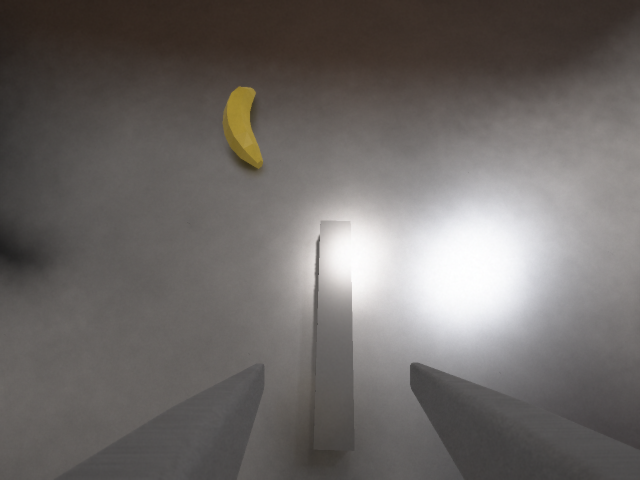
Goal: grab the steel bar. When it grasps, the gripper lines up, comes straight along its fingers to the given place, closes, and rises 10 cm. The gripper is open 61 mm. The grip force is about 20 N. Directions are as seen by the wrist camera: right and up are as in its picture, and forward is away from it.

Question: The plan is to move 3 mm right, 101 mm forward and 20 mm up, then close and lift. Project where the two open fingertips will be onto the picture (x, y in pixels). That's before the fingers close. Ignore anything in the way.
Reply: (292, 291) and (377, 291)

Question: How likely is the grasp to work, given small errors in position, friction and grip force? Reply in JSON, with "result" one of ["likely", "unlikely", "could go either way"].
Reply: {"result": "likely"}
